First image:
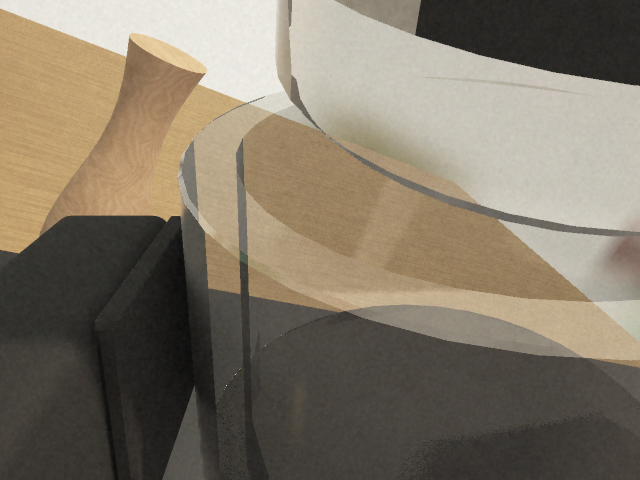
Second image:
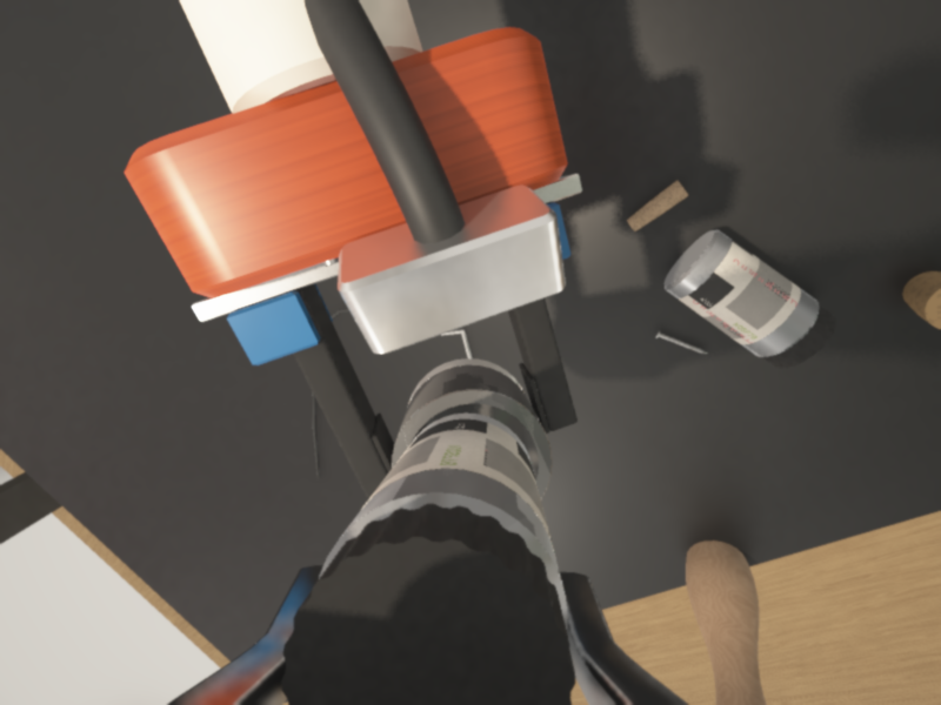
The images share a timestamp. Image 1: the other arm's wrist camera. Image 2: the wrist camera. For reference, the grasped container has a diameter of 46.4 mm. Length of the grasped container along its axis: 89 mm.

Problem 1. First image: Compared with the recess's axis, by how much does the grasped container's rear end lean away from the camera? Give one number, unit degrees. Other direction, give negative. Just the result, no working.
-9

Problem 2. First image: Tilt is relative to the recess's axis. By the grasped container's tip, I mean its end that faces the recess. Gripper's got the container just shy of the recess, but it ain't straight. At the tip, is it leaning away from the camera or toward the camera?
Away

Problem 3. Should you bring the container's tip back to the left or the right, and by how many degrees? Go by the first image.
The right, 5°

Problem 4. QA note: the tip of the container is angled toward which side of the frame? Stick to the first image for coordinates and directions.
Left
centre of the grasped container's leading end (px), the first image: (525, 92)
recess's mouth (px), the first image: (489, 157)
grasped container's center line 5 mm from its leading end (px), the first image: (540, 40)
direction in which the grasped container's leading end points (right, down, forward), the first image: [-0.08, 0.78, 0.62]
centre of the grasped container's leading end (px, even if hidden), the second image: (467, 476)
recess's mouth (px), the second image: (472, 467)
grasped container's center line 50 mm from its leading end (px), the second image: (453, 548)
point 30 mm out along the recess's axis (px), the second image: (477, 513)
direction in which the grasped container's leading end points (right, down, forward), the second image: [0.04, -0.04, 1.00]
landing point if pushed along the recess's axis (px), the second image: (467, 467)
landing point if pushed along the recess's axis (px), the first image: (512, 159)
